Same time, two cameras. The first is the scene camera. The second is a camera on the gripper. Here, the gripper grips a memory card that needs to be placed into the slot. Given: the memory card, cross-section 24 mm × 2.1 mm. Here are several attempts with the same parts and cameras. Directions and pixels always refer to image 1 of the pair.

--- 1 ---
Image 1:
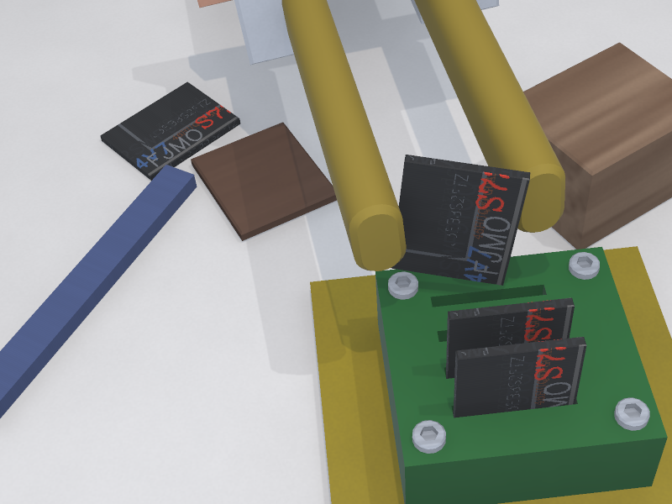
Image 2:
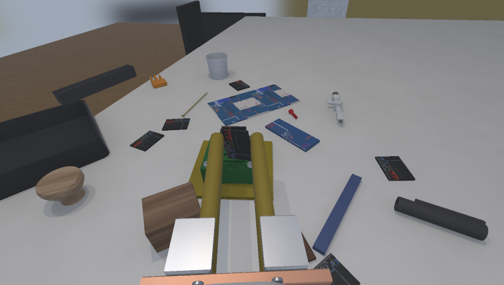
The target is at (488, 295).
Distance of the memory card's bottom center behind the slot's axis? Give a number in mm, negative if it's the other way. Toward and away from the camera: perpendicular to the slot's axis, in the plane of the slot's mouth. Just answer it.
+0.8

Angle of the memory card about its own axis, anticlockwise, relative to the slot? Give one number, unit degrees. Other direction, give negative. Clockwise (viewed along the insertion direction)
-15

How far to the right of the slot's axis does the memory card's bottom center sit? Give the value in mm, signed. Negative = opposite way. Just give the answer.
-9.0
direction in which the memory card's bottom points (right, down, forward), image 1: [-0.04, 0.66, 0.75]
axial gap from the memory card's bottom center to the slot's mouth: 5.7 mm

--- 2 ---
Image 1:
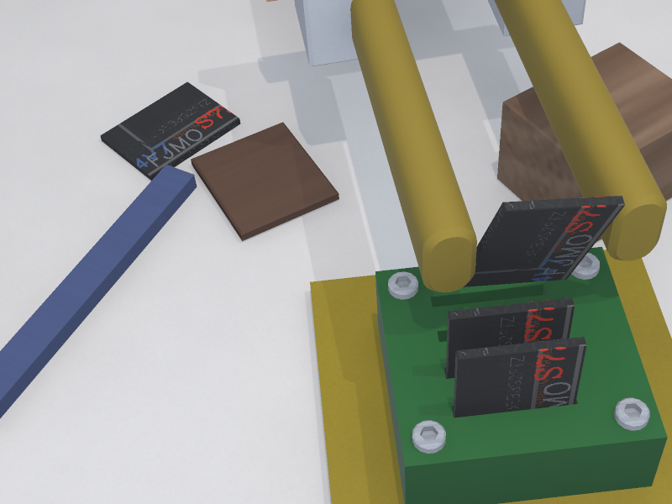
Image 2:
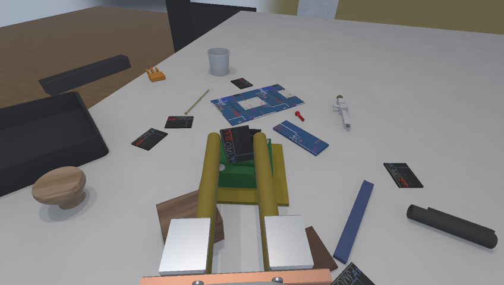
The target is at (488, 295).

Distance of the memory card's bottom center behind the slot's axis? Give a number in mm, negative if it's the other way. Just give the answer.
+1.1

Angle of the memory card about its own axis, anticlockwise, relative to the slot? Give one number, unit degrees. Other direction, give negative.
+4

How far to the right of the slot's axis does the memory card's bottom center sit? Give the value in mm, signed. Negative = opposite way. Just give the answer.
+4.8
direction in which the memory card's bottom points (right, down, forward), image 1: [-0.16, 0.47, 0.87]
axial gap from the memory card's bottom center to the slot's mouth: 4.8 mm

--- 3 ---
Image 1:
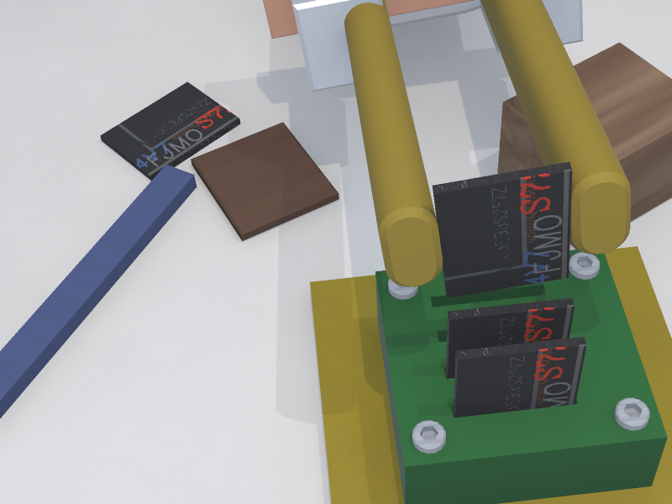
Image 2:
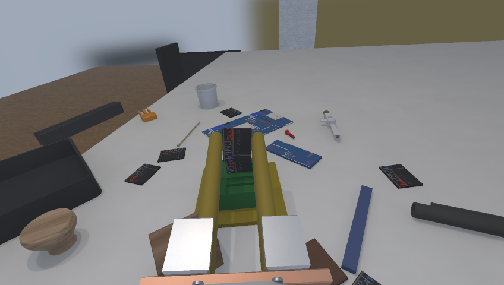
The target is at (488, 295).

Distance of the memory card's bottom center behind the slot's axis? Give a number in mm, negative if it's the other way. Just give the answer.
-10.9

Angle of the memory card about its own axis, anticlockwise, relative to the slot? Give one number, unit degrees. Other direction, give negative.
0

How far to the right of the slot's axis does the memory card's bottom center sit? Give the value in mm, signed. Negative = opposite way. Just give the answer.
+3.5
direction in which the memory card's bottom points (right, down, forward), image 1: [0.15, 0.60, 0.78]
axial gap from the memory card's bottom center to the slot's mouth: 17.5 mm

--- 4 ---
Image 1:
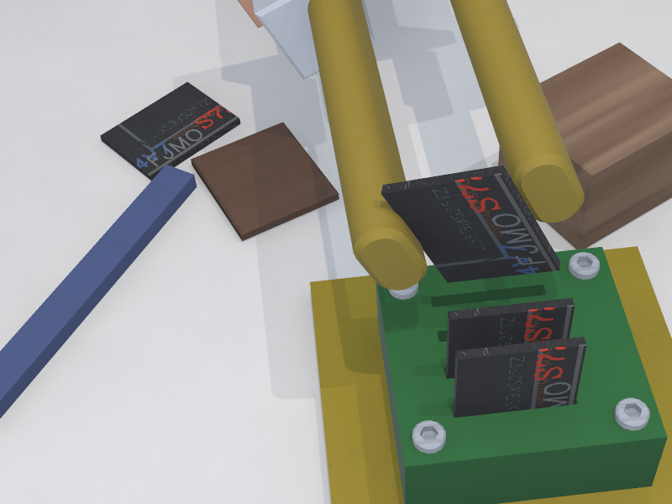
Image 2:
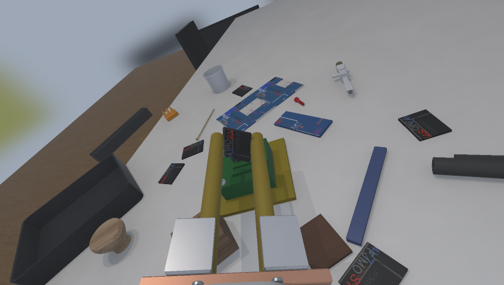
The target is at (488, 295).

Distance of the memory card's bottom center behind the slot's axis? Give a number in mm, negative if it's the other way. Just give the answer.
-5.0

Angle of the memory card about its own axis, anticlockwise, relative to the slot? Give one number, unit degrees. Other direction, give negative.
-18

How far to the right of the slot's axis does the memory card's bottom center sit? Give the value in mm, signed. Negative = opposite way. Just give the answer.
+2.6
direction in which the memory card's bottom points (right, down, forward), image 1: [0.46, 0.55, 0.70]
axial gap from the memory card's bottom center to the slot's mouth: 14.0 mm

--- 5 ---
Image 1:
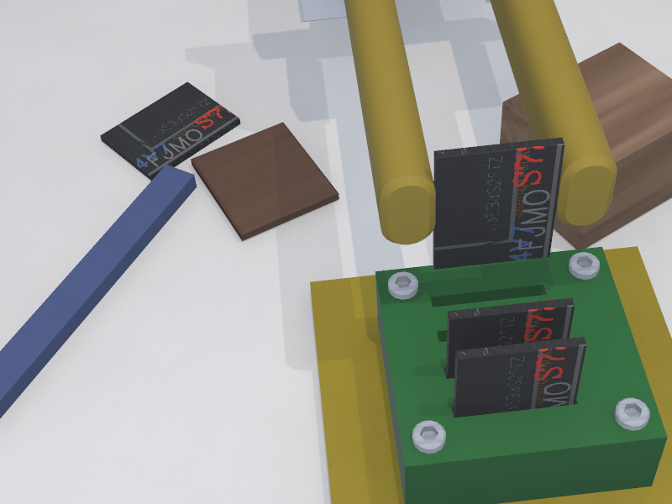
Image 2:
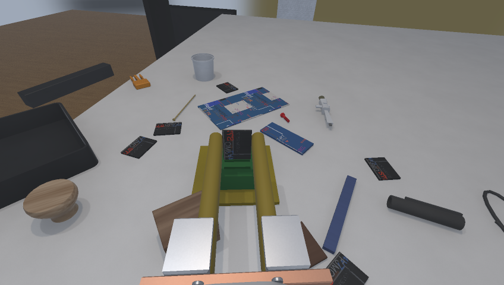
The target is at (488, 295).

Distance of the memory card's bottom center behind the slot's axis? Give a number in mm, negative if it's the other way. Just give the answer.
0.0

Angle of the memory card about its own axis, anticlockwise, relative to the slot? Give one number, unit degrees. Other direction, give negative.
0

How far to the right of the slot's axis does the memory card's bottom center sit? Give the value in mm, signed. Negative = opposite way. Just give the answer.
0.0
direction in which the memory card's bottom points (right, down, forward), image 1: [0.06, 0.66, 0.75]
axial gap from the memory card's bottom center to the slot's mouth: 11.8 mm

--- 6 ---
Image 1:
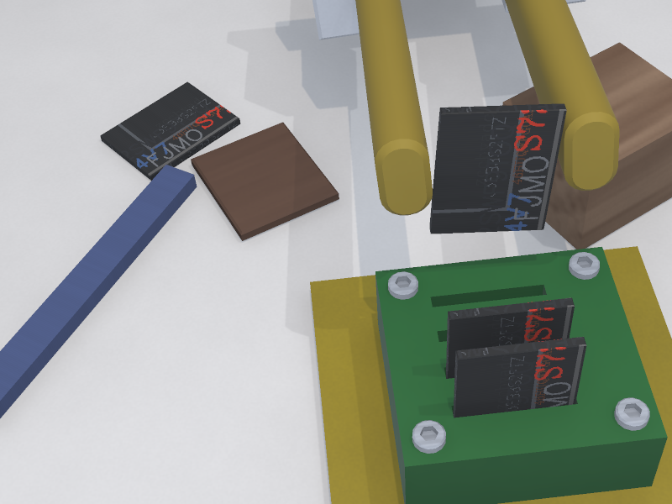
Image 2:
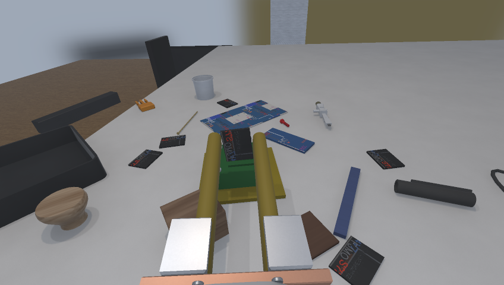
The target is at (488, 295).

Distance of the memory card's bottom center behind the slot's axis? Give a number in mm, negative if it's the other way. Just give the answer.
+7.7

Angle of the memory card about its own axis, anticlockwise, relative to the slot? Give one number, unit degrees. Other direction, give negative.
-2

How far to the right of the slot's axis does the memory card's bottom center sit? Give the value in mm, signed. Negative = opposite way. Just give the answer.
-1.4
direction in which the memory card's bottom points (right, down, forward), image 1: [0.00, 0.71, 0.71]
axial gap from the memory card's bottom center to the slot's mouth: 12.8 mm
